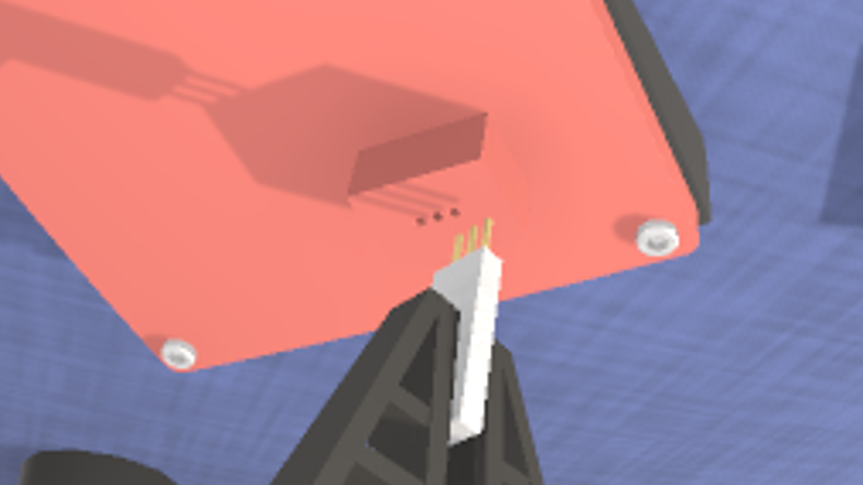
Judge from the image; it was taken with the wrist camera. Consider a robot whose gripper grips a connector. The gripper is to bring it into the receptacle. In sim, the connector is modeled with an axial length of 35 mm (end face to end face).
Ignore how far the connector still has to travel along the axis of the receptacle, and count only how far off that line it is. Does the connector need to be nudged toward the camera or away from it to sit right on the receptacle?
Away from it
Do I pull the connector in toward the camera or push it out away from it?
Push it out away from the camera, 1.1 mm.
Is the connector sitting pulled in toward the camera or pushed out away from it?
Pulled in toward the camera, 1.1 mm.
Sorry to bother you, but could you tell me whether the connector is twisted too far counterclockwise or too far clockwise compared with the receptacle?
Counterclockwise
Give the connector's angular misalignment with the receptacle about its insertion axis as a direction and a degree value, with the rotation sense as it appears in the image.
anticlockwise 16 deg
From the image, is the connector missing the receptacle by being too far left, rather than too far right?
No
